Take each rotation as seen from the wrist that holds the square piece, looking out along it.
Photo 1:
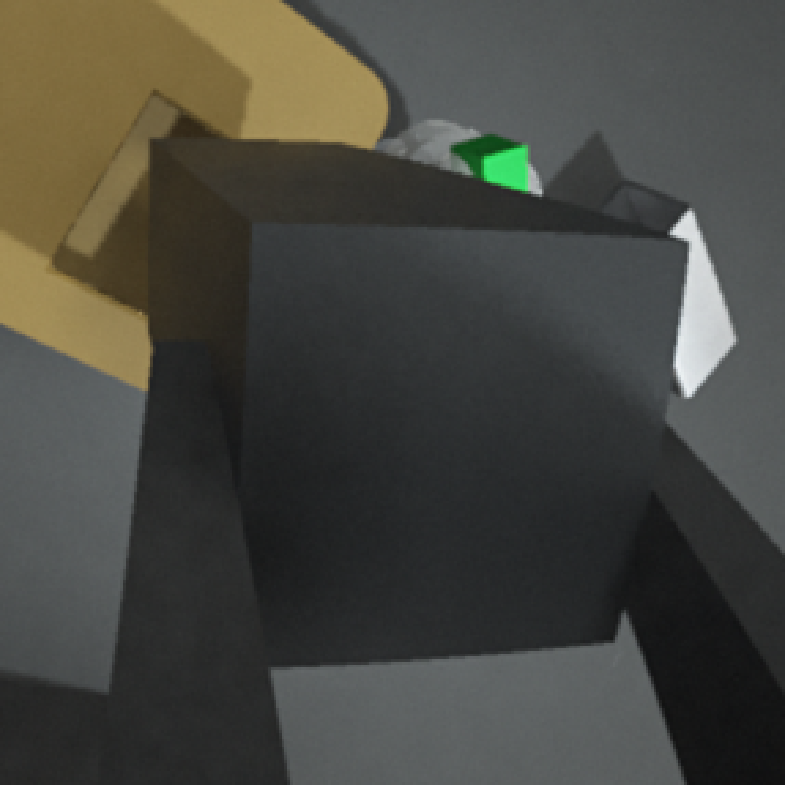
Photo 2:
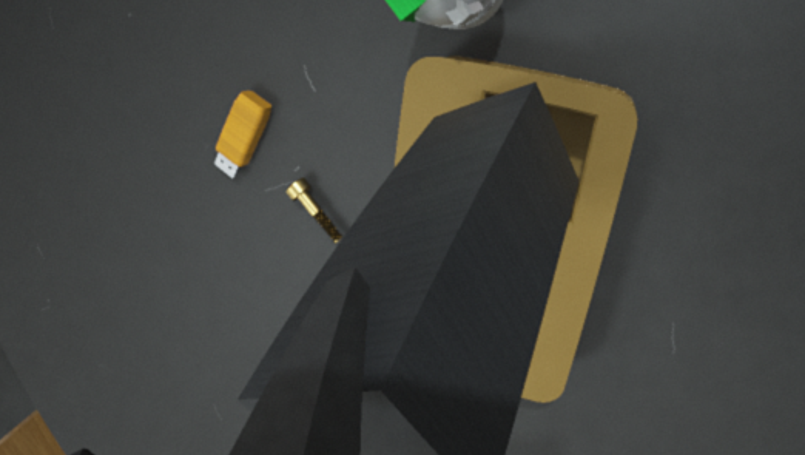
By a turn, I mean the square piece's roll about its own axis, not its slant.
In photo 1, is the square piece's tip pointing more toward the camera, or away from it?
Away
